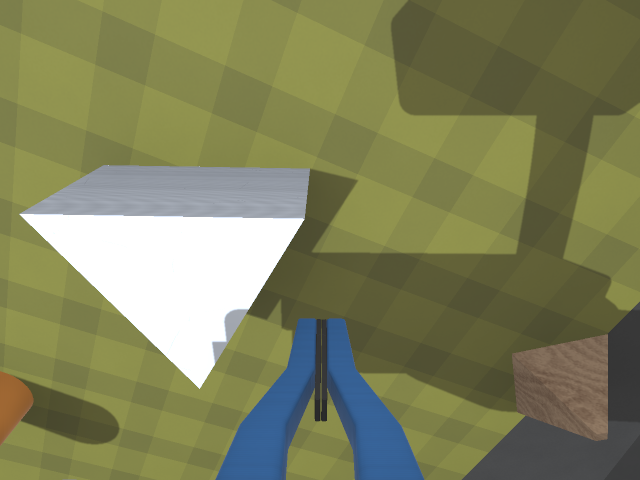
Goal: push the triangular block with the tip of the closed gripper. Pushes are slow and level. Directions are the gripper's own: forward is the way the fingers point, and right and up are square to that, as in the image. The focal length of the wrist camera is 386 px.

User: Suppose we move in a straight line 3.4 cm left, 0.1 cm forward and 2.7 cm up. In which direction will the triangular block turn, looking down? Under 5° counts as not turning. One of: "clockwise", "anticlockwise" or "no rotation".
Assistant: anticlockwise
